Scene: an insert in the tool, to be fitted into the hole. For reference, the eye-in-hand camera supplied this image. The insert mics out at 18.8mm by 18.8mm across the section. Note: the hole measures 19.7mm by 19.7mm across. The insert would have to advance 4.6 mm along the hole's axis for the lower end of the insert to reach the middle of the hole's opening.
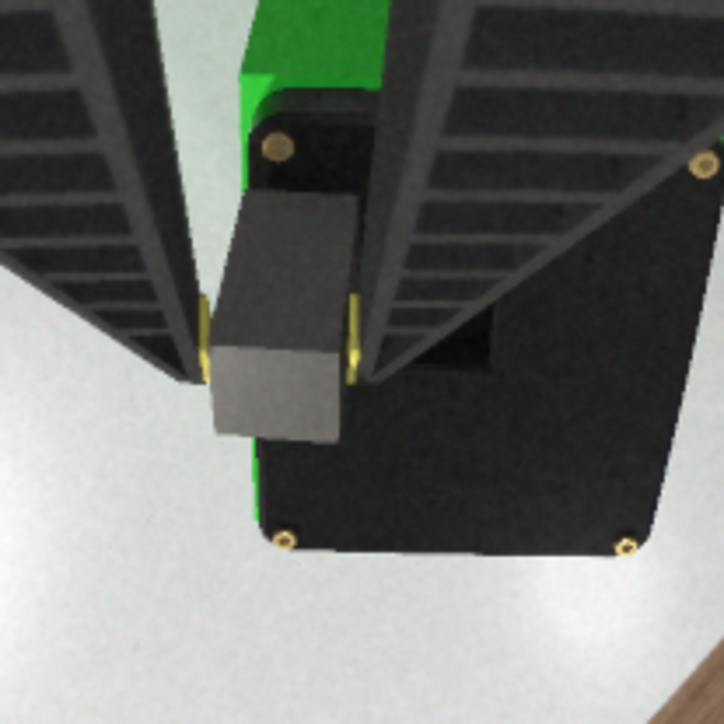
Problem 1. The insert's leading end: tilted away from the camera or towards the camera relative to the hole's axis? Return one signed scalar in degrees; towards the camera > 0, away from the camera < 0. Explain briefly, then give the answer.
If it were straight, the insert would be seen about 29° from end-on
It's seen about 39° from end-on
Its back end leans 39 - 29 = 10° away from the camera, so its leading end points towards the camera
Final answer: 10

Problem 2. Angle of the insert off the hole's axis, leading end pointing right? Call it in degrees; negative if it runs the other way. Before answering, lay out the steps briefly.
Leading end at x=302, y=237
30 mm back along its center line: x=280, y=362
If it were straight, that would be at x=292, y=336
The difference has a component of 13.8 px left
At about 6.75 px/mm, that's 13.8 / 6.75 = 2.0 mm
Its back end leans asin(2.0 / 30) = 4° that way, so its leading end points right
Final answer: 4

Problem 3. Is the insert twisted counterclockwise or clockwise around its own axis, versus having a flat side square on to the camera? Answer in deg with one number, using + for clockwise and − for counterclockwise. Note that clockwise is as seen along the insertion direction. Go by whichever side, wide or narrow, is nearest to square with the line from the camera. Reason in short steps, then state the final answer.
Across its leading end, its midline runs from x=246, y=234 to x=358, y=240
Square to the camera, that would run from x=246, y=227 to x=357, y=247
So it's rolled about 9° counterclockwise
Final answer: -9

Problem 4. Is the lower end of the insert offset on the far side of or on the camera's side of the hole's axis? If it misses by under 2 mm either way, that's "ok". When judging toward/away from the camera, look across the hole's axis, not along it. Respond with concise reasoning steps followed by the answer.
Leading end at x=302, y=237, hole at x=439, y=322
Gap along the axis ≈ 4.6 mm
Pushed straight in, it lands at x=303, y=224
Its miss has a component of 98.1 px towards the camera
Scale that way ≈ 4.91 px/mm
Offset = 98.1 / 4.91 = 20.0 mm
Final answer: camera's side

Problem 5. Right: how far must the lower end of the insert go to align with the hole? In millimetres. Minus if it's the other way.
23.7

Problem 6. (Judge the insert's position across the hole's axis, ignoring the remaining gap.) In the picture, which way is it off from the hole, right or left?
left
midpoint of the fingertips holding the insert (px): x=279, y=356
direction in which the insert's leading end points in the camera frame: [0.12, -0.72, 0.68]
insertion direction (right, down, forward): [0.06, -0.60, 0.80]
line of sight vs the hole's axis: 33 degrees
